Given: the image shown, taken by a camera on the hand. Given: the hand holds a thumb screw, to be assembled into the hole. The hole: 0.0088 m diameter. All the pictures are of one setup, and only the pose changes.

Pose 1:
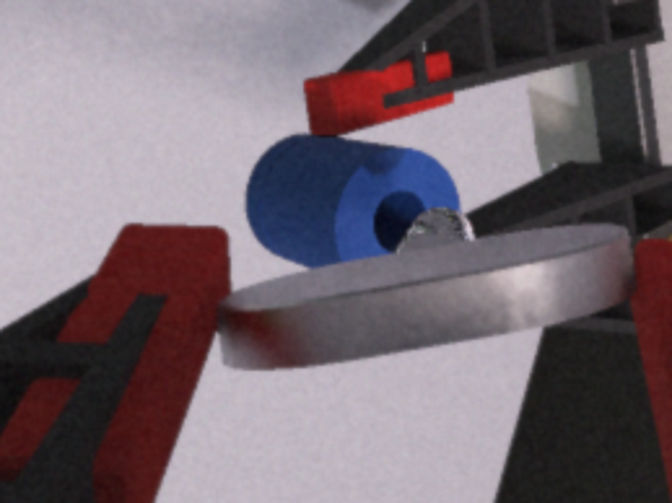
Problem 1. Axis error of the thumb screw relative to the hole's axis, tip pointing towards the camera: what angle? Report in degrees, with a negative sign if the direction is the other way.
-34
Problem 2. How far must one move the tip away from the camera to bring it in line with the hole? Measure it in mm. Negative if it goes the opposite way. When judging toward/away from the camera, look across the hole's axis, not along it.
6.6
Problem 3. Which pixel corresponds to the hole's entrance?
(400, 221)
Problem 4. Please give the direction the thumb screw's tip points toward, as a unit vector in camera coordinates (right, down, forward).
[0.04, 0.14, 0.99]

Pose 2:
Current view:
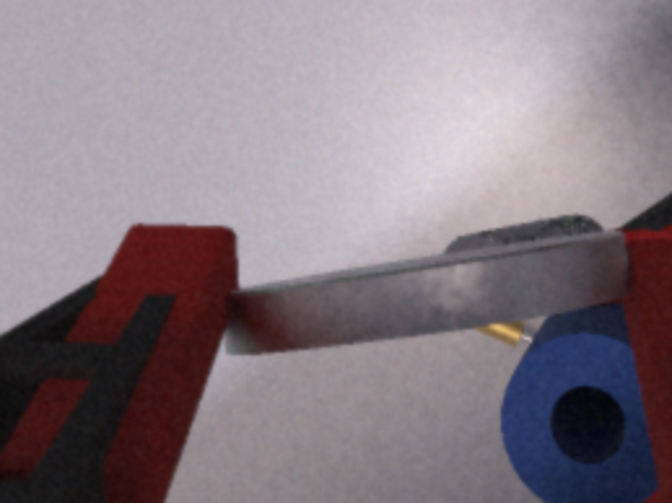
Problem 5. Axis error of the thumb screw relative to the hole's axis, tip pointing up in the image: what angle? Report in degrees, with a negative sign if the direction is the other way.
0
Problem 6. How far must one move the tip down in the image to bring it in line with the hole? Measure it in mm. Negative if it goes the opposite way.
20.4
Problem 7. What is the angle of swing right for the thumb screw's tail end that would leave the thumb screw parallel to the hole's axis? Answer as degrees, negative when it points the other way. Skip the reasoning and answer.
13
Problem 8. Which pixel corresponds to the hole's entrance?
(587, 424)
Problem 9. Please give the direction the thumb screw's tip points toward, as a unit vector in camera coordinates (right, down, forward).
[0.41, 0.14, 0.90]

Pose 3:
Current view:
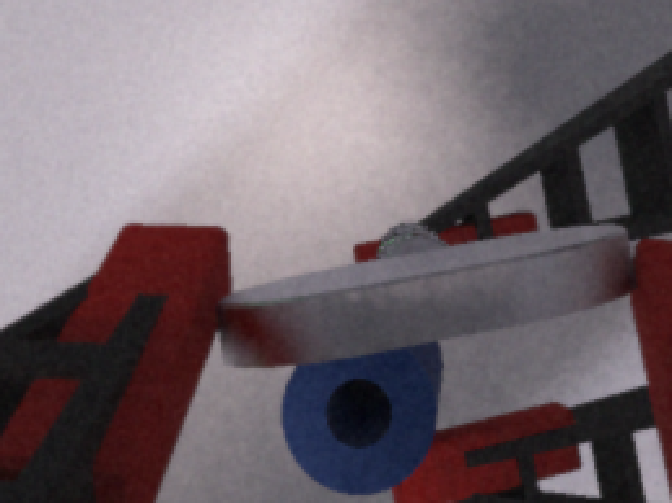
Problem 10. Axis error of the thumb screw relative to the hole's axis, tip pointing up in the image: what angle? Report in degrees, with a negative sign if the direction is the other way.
-2
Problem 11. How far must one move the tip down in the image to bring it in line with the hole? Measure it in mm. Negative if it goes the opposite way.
22.1
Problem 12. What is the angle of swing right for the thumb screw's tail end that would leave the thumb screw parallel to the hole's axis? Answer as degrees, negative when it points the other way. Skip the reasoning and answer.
-5
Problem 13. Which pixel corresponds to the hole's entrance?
(358, 413)
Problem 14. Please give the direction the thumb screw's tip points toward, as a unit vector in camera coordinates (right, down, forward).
[-0.05, 0.18, 0.98]

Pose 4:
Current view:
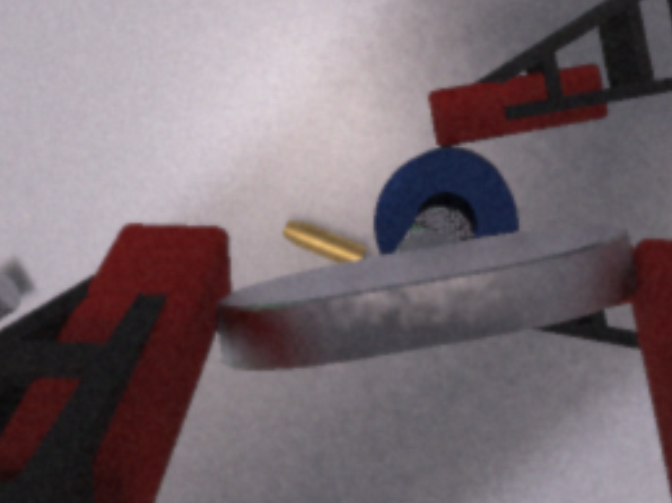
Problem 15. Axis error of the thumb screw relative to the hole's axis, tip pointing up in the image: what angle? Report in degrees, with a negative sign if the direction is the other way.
0
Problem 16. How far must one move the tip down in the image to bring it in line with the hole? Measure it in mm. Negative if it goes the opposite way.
0.0
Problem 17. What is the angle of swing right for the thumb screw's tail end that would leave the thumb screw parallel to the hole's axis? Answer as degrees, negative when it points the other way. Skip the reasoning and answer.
0
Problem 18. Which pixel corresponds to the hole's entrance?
(446, 223)
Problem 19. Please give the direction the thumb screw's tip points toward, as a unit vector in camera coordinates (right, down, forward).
[0.04, 0.14, 0.99]

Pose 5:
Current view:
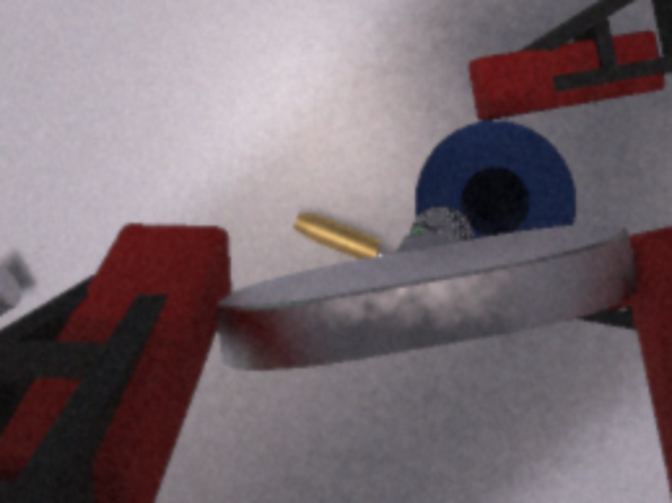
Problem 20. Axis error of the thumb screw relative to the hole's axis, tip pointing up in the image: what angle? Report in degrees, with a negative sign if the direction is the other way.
0
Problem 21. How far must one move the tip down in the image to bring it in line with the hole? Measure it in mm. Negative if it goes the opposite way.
-4.1
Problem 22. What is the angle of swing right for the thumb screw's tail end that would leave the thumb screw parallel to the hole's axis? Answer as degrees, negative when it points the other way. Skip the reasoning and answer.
0
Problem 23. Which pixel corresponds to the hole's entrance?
(495, 201)
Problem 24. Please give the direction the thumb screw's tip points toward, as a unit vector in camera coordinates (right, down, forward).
[0.04, 0.14, 0.99]
